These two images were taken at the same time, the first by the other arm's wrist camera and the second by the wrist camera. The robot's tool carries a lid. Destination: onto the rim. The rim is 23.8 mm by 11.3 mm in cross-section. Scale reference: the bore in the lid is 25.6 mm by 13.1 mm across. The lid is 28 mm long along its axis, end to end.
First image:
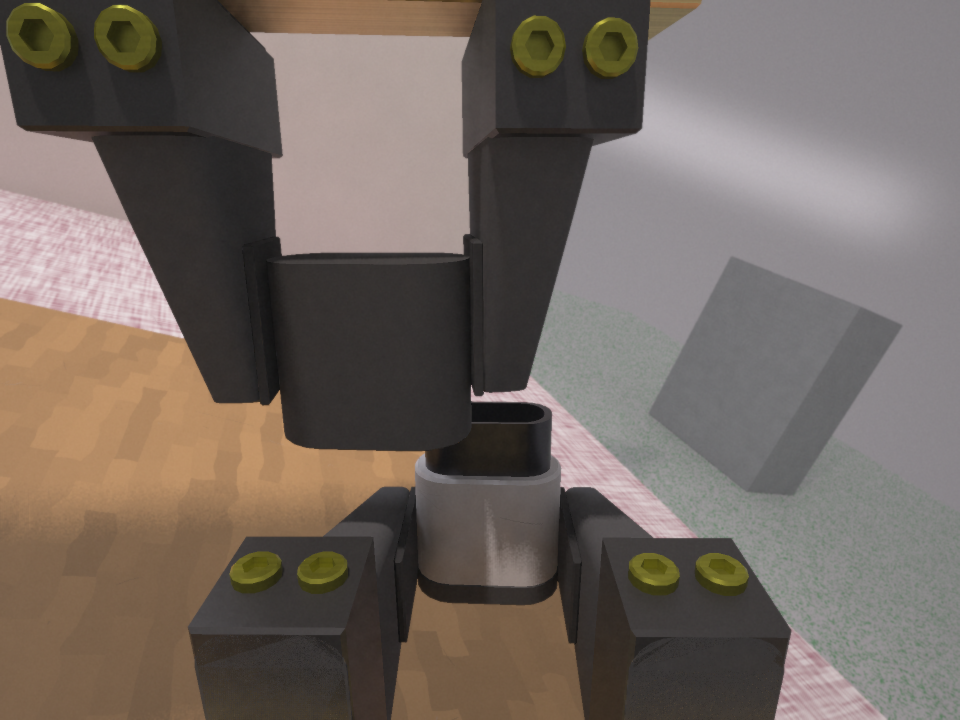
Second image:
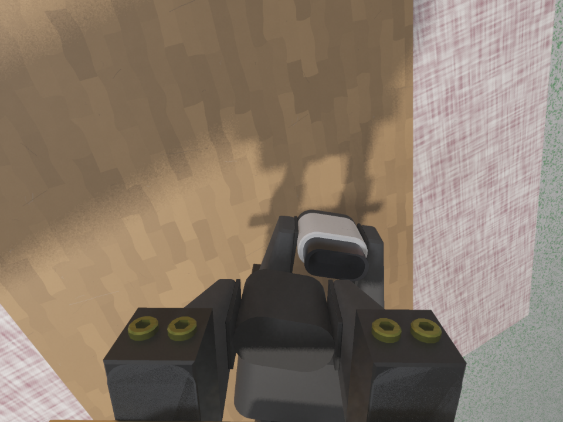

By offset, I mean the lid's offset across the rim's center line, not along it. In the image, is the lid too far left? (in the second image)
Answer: Yes
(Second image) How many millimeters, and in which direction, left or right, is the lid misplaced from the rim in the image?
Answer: 20.6 mm, left
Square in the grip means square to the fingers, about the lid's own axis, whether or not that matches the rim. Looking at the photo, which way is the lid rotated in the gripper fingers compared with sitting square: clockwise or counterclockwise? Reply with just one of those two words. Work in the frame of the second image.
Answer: clockwise
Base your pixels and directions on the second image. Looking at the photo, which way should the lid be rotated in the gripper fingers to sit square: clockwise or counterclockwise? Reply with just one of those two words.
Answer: counterclockwise
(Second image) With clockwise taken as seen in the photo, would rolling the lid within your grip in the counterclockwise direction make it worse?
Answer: No
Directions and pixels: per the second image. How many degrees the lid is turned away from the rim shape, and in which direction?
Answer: 2° clockwise
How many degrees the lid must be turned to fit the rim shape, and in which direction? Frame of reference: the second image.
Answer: 2° counterclockwise
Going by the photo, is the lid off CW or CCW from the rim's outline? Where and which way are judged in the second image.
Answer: It's off 2° CW.
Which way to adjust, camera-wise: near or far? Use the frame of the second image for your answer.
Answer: Near.
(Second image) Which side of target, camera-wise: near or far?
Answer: Far.
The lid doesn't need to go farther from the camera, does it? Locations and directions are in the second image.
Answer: No, it doesn't.
